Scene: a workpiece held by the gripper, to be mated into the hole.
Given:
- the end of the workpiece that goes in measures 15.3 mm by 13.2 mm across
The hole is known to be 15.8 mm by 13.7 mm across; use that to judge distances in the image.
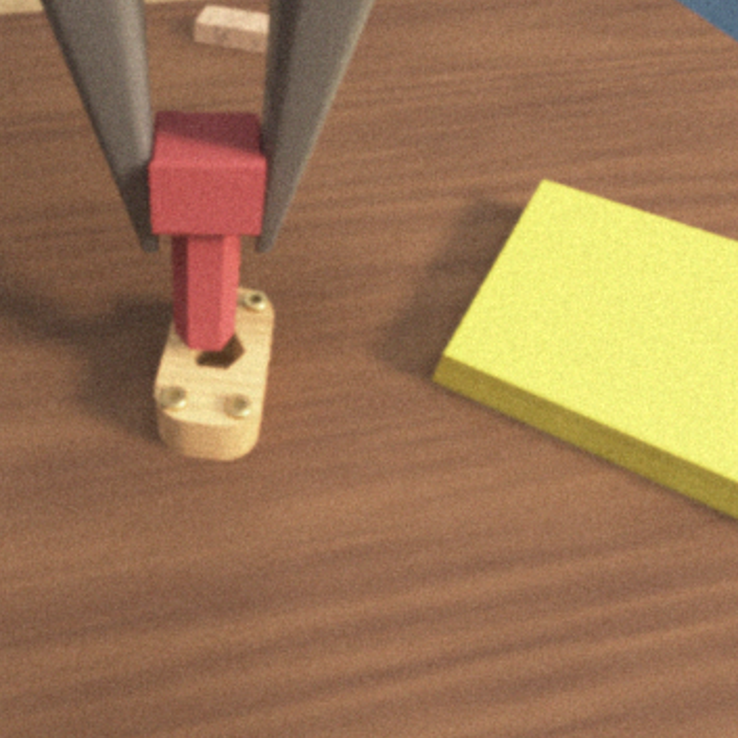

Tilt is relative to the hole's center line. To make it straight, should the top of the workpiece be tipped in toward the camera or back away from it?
It should be tipped 5 degrees in toward the camera.
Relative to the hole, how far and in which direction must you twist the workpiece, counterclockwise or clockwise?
Twist it 9° clockwise.
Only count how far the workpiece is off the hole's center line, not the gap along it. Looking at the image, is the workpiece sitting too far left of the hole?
Yes
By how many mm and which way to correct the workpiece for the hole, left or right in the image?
3 mm right
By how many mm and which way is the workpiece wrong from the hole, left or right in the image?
3 mm left
